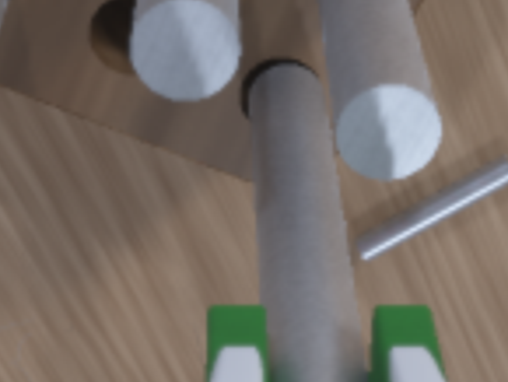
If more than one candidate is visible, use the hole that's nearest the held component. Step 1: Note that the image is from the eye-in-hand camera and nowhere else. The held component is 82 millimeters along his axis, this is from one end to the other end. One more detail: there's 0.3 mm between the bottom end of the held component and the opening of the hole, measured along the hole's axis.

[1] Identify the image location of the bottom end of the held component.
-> (286, 99)
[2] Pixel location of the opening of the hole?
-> (280, 96)
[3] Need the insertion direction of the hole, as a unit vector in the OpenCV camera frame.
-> [0.00, -0.58, 0.82]
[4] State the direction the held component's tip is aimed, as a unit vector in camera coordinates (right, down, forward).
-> [-0.02, -0.59, 0.81]
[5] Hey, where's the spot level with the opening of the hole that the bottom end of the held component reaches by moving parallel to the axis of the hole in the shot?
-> (286, 99)
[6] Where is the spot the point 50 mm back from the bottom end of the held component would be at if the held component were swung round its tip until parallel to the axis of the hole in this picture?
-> (300, 275)
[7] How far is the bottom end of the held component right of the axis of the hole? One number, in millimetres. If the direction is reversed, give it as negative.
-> 1
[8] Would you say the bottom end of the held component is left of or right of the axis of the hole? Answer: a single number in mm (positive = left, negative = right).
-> -1
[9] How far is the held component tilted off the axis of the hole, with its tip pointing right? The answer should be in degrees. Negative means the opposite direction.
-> -1
